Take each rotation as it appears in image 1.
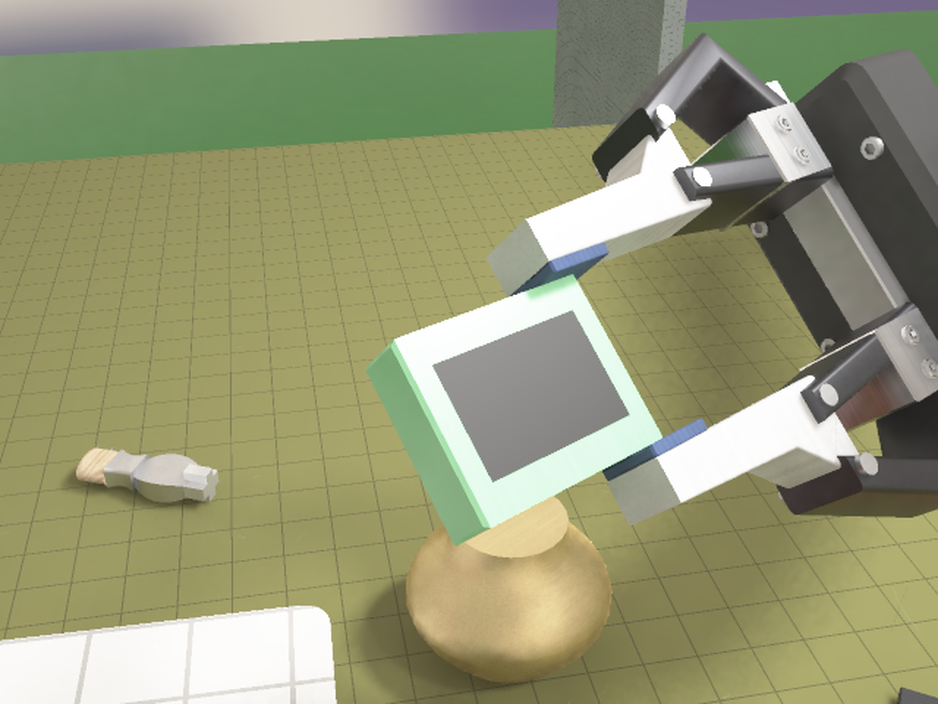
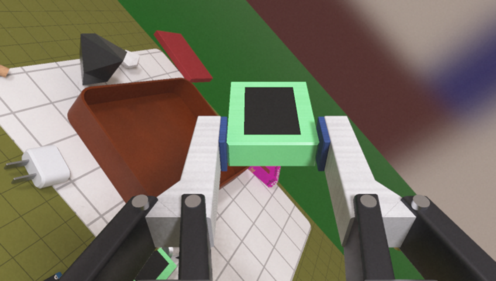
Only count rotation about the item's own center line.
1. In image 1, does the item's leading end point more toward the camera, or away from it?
toward
